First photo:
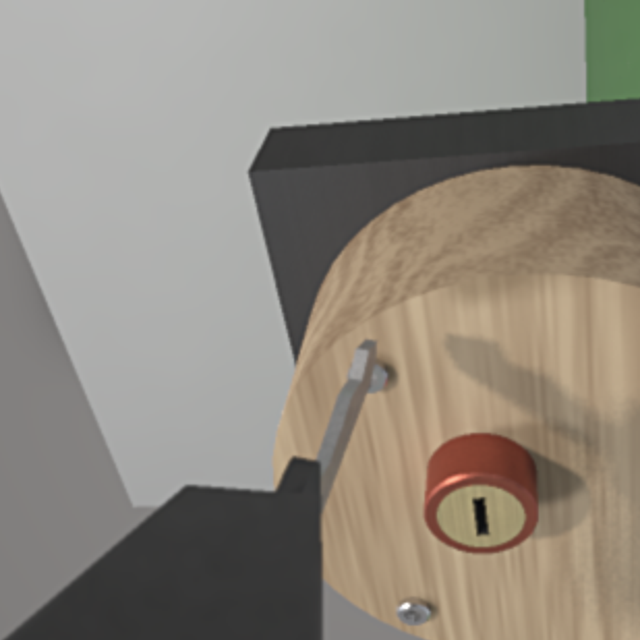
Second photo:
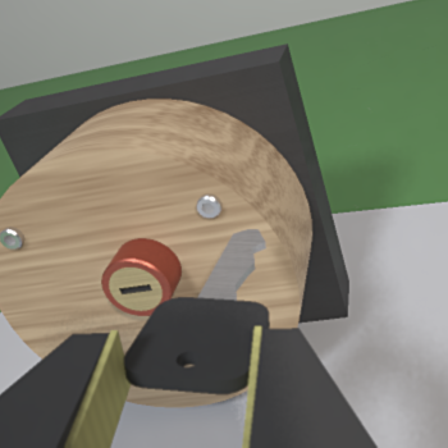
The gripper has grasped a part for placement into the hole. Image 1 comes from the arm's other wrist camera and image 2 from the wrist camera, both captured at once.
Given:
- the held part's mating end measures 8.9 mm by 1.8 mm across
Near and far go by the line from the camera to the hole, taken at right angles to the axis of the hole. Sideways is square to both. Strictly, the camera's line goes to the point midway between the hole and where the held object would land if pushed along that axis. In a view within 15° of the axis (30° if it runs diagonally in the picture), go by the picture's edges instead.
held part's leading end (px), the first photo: (370, 347)
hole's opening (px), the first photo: (480, 516)
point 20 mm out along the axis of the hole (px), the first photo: (478, 616)
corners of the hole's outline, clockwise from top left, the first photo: (471, 497), (485, 497), (489, 535), (476, 535)
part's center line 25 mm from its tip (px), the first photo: (323, 468)
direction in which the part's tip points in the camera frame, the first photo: [0.17, -0.56, 0.81]
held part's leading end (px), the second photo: (253, 232)
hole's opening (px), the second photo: (135, 289)
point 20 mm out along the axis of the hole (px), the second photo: (104, 343)
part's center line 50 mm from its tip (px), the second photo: (187, 367)
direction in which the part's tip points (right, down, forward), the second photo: [0.13, -0.32, 0.94]
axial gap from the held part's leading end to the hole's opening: 1.2 mm
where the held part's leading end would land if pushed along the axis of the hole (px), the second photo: (254, 229)
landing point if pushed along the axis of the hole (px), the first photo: (371, 341)
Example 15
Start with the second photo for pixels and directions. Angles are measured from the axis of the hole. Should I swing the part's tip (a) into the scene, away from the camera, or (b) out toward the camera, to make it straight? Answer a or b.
b
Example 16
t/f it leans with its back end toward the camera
true
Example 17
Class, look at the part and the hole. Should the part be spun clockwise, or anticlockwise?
anticlockwise
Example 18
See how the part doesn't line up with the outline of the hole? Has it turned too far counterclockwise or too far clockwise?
clockwise
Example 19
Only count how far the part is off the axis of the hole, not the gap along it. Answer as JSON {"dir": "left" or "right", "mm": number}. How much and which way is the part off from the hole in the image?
{"dir": "right", "mm": 21.5}
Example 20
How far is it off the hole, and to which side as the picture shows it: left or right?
21.5 mm to the right
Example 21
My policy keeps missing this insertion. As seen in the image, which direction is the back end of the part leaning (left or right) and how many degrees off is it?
Left, 5 degrees
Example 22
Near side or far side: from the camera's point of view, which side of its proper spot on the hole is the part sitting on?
Near side
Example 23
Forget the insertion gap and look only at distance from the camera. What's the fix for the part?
Move it away from the camera.
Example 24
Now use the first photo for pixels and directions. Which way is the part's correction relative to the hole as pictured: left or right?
Right
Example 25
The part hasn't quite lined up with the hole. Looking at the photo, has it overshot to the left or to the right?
It has overshot to the left.
